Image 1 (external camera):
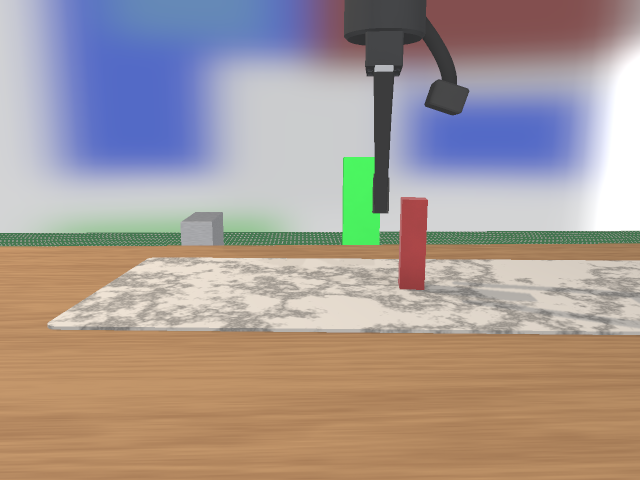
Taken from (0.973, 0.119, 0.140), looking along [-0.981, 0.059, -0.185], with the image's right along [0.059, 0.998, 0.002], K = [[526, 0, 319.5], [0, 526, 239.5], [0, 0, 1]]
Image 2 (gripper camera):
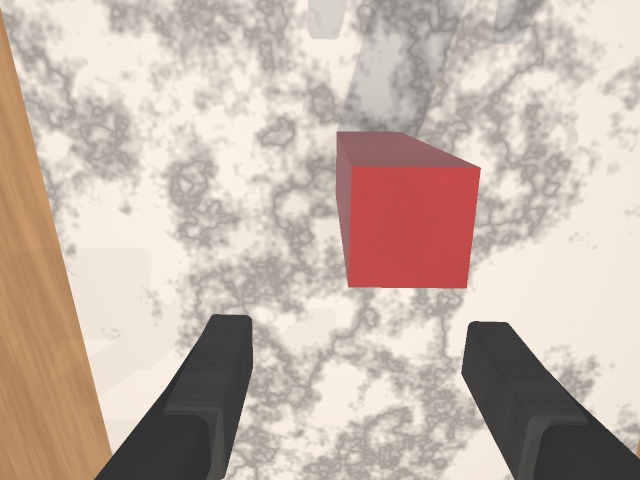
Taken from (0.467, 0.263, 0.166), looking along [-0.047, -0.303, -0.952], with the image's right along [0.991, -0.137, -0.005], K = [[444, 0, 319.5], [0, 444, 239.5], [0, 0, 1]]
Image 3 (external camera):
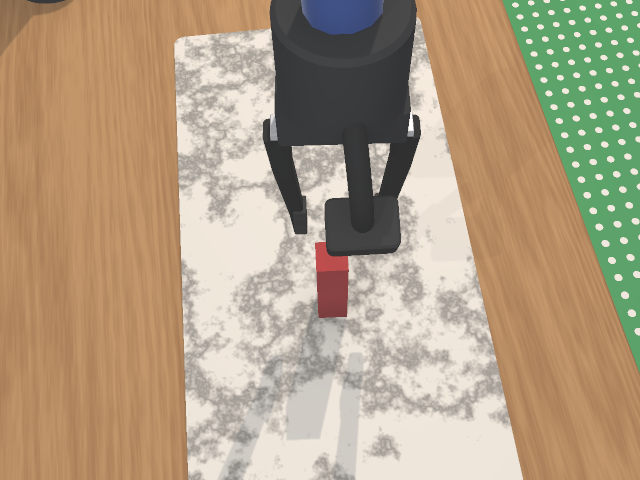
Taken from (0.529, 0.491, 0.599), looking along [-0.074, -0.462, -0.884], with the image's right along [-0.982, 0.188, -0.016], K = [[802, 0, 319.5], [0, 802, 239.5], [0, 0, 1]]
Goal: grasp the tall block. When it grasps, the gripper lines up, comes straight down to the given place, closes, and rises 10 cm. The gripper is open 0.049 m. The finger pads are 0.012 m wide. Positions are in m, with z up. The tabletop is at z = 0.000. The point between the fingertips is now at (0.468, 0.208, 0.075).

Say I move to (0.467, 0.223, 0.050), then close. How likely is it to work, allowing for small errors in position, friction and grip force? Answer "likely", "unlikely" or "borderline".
borderline
